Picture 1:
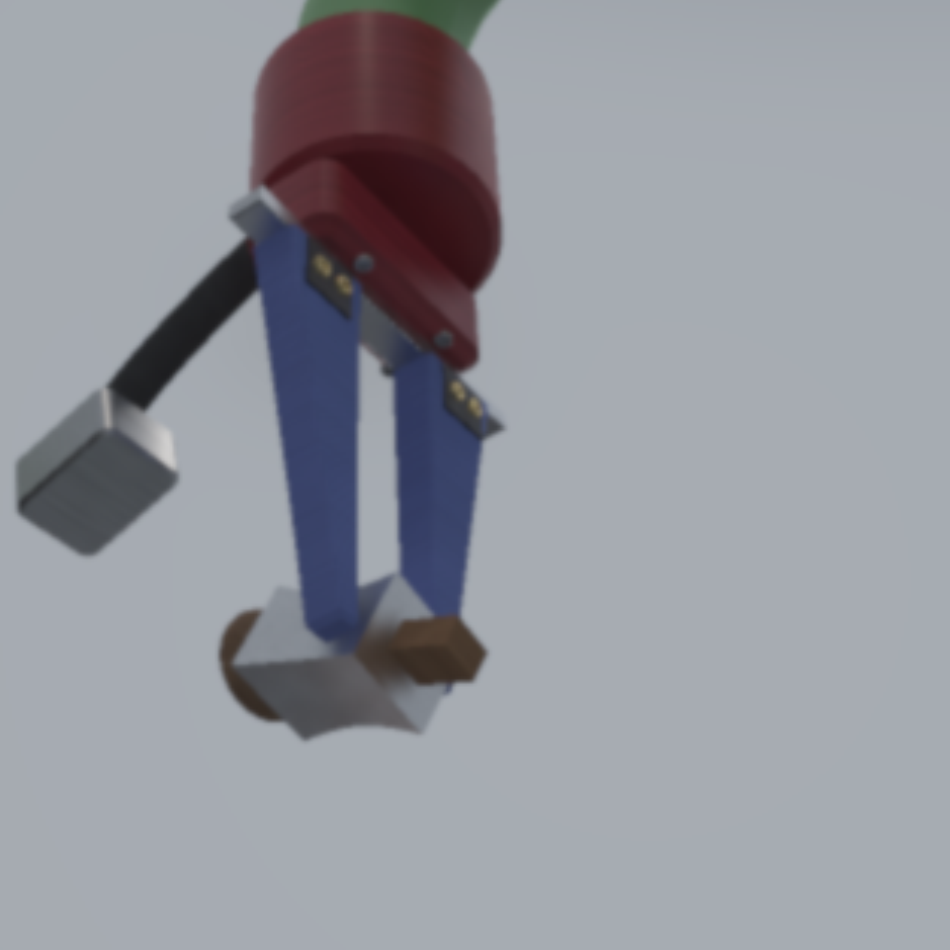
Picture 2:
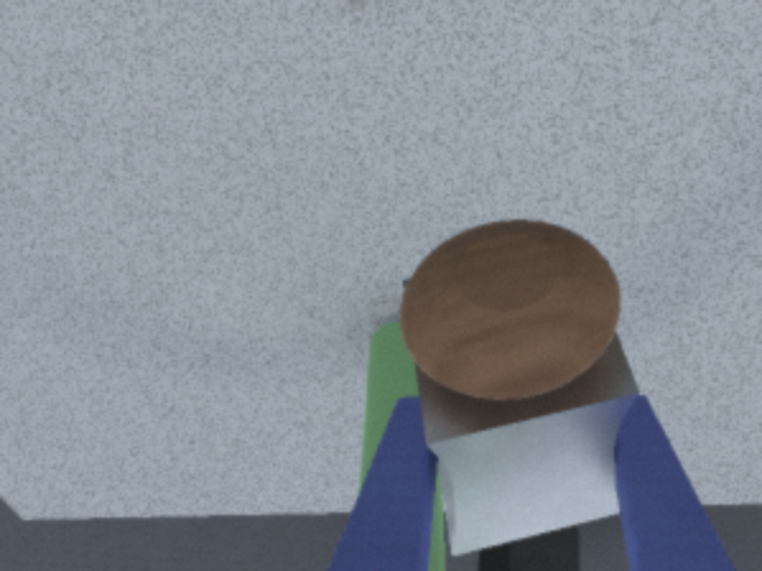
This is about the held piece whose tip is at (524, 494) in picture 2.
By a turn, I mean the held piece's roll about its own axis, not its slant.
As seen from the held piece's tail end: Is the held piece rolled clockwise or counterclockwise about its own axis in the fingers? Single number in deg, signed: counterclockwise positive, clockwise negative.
12
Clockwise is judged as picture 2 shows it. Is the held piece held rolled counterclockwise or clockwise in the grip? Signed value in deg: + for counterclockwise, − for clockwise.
12
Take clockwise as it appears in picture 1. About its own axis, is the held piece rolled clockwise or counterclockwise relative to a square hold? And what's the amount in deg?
12° clockwise
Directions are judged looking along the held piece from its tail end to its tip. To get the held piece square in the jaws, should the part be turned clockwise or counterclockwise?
Clockwise
